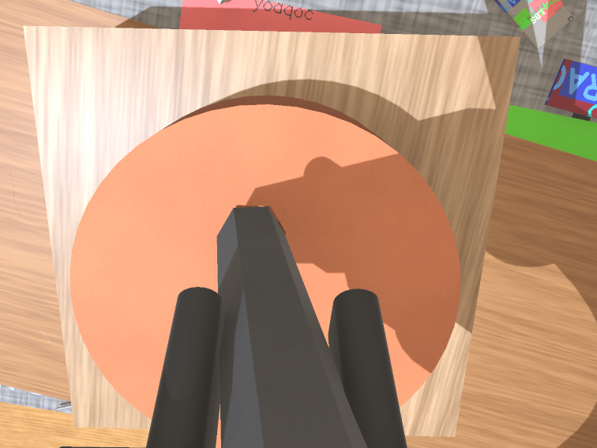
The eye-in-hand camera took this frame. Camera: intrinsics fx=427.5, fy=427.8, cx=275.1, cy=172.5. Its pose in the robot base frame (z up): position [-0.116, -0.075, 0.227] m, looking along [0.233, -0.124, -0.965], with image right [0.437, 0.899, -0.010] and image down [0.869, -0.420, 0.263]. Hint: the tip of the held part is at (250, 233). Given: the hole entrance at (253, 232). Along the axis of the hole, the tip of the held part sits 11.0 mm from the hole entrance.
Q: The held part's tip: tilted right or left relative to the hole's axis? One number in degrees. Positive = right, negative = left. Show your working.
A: Tip at (250, 233)
50 mm back along its center line: (273, 345)
If it were straight, that would be at (232, 343)
The difference has a component of 40.8 px right
At about 5.46 px/mm, that's 40.8 / 5.46 = 7.5 mm
Its rear end leans asin(7.5 / 50) = 9° that way, so its tip points left
=> -9

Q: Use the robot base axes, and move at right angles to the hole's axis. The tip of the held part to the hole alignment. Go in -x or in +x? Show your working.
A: Move right ≈ 0.7 mm, along [0.57, 0.82, 0.00]
Move away from the camera ≈ 4.2 mm, along [0.82, -0.57, 0.00]
x: 0.7 × 0.57 + 4.2 × 0.82 = 3.8 mm
=> +x

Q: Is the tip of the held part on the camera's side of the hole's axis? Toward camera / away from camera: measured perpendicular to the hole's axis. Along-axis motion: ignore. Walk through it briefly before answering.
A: Tip at (250, 233), hole at (253, 232)
Gap along the axis ≈ 11.0 mm
Pushed straight in, it lands at (252, 219)
Its miss has a component of 12.2 px towards the camera
Scale that way ≈ 2.9 px/mm
Offset = 12.2 / 2.9 = 4.2 mm
=> yes

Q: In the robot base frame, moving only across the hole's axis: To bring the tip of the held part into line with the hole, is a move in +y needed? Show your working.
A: Move right ≈ 0.7 mm, along [0.57, 0.82, 0.00]
Move away from the camera ≈ 4.2 mm, along [0.82, -0.57, 0.00]
y: 0.7 × 0.82 + 4.2 × -0.57 = -1.8 mm
=> no

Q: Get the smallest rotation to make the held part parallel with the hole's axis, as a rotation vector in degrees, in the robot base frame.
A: [7, -5, 0]

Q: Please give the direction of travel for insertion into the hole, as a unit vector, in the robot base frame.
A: [0.00, 0.00, -1.00]

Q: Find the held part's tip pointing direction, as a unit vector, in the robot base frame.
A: [-0.08, -0.13, -0.99]
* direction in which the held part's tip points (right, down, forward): [-0.14, -0.27, 0.95]
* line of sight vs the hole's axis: 23 degrees
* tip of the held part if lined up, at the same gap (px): (251, 247)
